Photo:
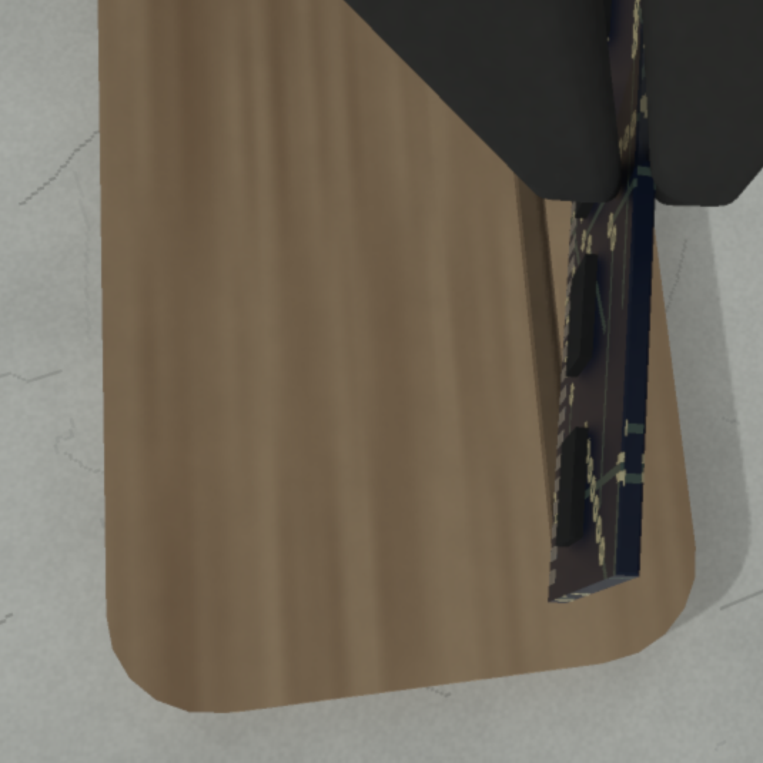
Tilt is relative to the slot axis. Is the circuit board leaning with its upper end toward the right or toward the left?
Its upper end is leaning toward the right.
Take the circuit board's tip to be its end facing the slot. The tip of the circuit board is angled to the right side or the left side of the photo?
It is angled to the left side.
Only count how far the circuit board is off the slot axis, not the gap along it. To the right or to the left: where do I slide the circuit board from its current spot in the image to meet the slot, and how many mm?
To the left, 0.8 mm
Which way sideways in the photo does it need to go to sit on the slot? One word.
left
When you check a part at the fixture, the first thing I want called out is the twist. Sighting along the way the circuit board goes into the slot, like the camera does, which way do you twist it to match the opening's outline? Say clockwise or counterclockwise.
counterclockwise
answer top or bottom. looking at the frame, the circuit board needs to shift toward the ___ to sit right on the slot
top
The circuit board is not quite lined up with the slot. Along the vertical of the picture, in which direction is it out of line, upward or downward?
Downward
